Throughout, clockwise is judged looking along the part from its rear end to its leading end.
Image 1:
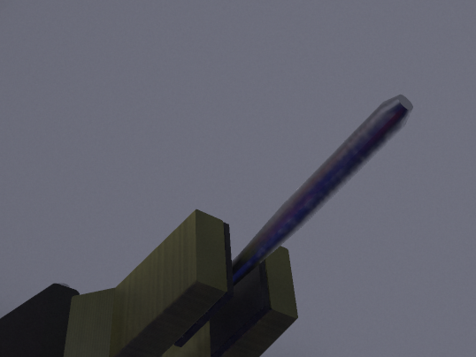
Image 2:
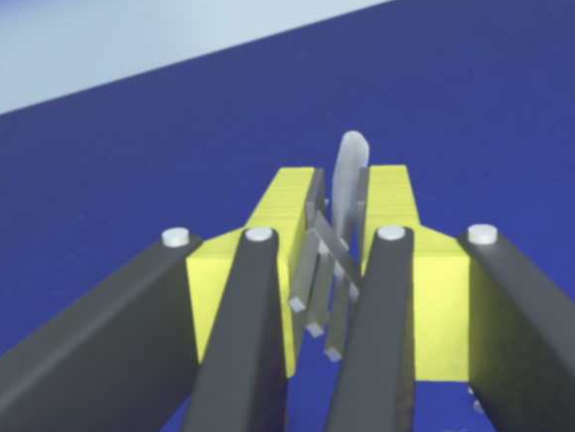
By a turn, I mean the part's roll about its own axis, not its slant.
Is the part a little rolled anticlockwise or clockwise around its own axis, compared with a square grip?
anticlockwise
